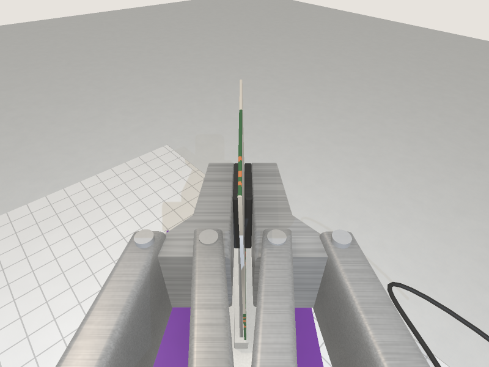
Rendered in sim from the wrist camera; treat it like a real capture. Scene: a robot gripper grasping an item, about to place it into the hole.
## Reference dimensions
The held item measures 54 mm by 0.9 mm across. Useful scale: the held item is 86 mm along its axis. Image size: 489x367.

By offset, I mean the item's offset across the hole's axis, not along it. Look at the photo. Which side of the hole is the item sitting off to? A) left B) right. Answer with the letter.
B
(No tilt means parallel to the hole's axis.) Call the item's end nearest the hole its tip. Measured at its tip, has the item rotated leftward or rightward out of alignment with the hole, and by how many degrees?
Rightward, 3°
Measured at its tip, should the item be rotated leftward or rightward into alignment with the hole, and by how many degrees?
Leftward, 3°
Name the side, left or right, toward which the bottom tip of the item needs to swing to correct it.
left
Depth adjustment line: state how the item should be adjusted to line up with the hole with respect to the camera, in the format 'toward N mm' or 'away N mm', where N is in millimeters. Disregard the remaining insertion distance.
away 1 mm
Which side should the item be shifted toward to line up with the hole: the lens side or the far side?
the far side
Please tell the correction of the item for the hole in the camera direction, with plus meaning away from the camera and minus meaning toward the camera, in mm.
+1 mm
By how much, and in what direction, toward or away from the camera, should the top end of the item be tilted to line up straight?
3° away from the camera
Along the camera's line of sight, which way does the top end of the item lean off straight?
Toward the camera
